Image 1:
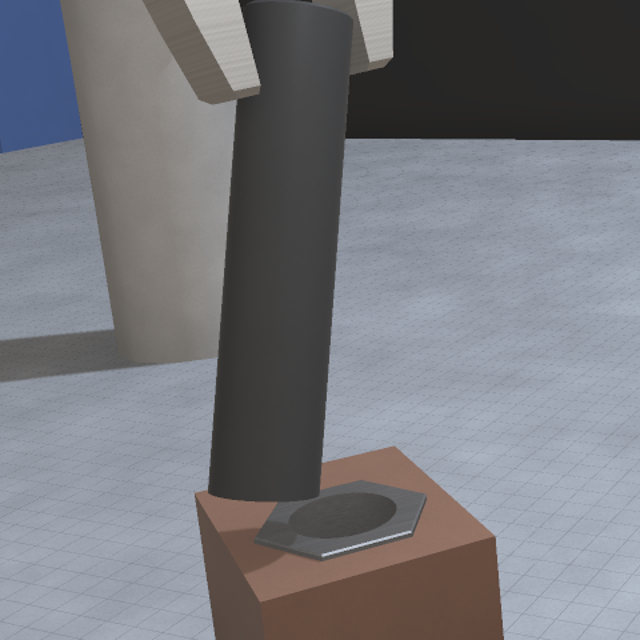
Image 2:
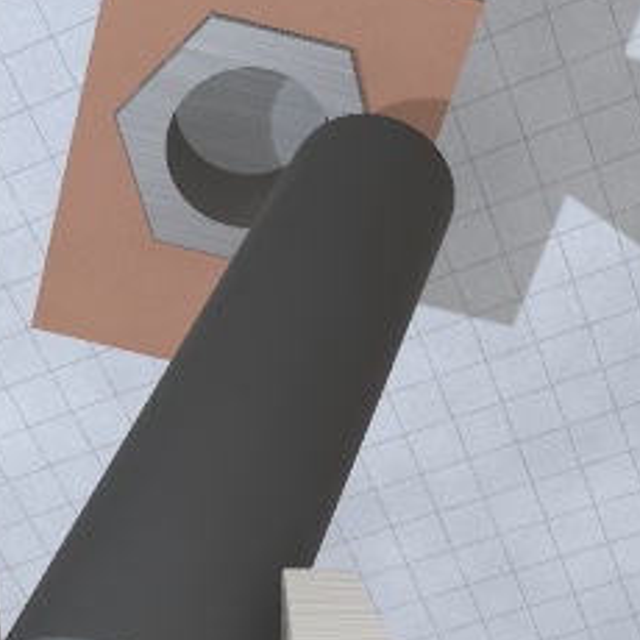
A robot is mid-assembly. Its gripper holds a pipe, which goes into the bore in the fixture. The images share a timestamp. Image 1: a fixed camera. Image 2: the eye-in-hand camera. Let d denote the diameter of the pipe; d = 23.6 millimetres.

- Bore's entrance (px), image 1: (342, 514)
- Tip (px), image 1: (264, 493)
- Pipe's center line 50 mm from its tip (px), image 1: (281, 264)
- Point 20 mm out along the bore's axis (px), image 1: (333, 432)
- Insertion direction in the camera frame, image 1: [0.05, 0.97, 0.24]
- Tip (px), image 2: (370, 192)
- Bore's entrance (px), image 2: (248, 149)
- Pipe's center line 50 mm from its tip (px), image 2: (271, 391)
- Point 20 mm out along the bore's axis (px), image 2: (246, 201)
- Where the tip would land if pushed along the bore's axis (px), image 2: (366, 165)
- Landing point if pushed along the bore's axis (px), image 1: (270, 537)

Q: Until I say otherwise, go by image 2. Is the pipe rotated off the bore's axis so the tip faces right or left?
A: Right

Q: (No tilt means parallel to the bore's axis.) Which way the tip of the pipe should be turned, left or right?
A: It should be turned to the left.

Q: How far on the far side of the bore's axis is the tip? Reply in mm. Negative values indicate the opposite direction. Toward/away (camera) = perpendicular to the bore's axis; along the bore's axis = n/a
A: 4

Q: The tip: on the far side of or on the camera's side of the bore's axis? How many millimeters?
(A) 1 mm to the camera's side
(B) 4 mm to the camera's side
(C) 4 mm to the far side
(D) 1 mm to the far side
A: C

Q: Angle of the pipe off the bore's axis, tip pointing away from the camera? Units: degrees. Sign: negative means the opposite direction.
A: -5.4

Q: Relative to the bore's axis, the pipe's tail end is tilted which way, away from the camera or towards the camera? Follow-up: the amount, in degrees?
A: Away, 5.4°

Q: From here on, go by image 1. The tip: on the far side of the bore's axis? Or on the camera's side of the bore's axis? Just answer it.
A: Camera's side

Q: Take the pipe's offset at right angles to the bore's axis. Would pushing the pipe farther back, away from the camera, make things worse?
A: No
